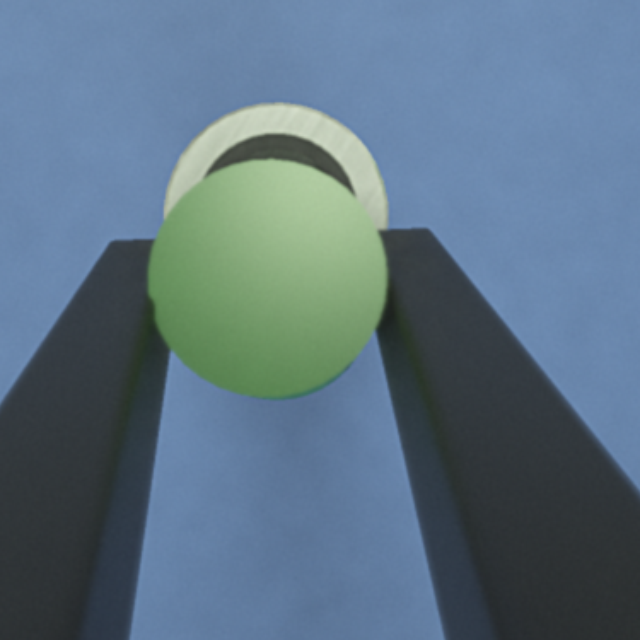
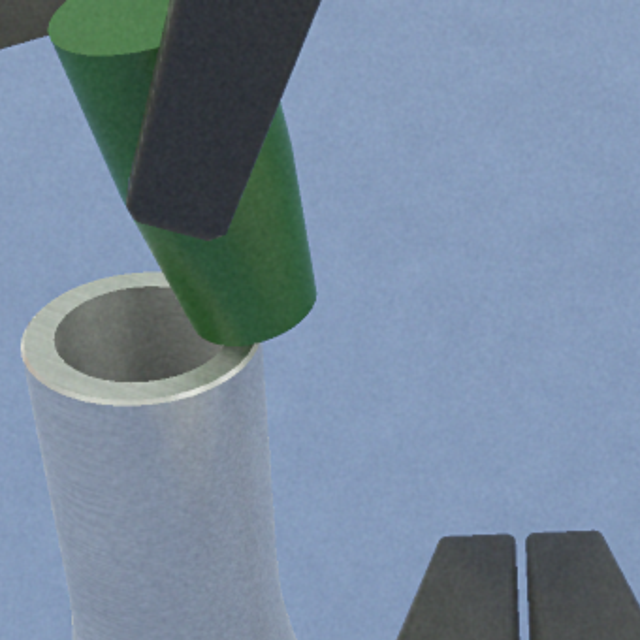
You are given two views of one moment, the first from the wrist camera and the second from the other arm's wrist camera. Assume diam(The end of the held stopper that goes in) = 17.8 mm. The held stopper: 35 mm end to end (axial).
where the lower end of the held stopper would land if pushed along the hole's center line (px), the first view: (285, 322)
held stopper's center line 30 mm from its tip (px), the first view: (270, 284)
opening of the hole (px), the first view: (276, 214)
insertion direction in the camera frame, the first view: [0.01, 0.03, 1.00]
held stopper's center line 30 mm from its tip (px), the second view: (166, 54)
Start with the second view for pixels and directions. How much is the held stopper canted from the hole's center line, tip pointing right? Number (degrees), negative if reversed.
13
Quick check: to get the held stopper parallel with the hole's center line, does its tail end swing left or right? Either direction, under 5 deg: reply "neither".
right
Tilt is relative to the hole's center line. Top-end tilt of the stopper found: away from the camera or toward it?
The top end is tilted 2° toward the camera.
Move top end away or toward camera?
away
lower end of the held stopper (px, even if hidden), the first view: (285, 324)
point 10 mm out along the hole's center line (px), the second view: (132, 252)
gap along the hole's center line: 3 mm
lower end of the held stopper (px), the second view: (254, 305)
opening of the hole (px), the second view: (142, 332)
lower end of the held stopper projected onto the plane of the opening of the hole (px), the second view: (255, 324)
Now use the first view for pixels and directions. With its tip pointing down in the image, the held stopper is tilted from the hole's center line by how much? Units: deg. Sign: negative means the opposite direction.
12
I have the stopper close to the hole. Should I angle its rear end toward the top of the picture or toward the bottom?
Bottom
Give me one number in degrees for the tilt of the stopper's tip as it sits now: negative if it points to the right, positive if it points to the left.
-3°
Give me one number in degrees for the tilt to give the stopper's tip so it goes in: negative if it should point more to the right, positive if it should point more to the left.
+3°
